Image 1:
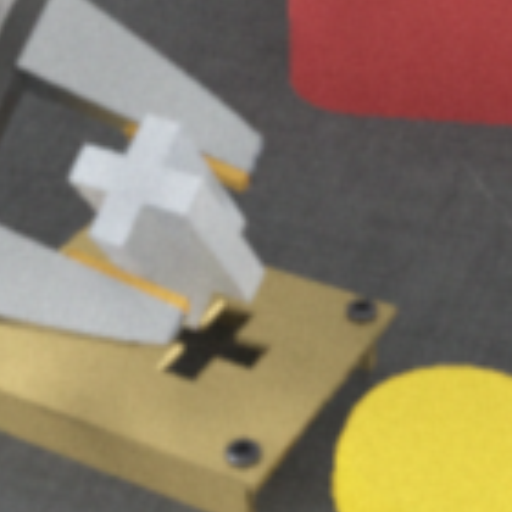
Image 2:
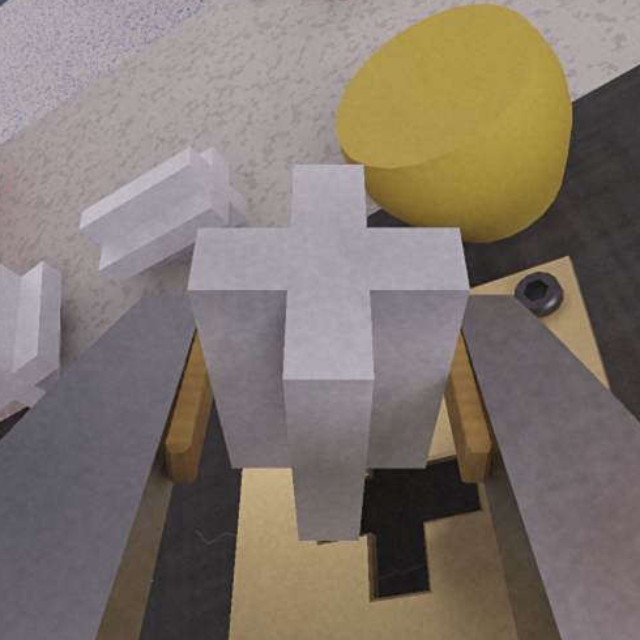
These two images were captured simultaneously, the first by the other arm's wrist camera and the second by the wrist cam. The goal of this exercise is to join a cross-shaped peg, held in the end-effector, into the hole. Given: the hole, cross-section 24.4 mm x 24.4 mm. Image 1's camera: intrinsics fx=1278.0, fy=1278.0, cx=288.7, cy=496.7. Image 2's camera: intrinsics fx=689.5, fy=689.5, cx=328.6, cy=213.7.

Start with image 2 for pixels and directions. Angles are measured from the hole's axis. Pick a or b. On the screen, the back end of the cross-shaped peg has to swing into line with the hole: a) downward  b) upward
a
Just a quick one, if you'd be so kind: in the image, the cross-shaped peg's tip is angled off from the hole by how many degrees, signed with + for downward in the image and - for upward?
+20°
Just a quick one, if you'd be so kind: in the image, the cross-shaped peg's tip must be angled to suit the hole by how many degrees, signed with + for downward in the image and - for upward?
-20°
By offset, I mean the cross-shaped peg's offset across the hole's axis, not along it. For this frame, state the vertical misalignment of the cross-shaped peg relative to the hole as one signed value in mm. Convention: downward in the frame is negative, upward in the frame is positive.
+1 mm
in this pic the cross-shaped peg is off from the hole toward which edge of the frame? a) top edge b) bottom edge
a
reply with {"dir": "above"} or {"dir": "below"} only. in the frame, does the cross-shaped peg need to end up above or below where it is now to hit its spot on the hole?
{"dir": "below"}
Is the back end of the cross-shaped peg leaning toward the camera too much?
Yes
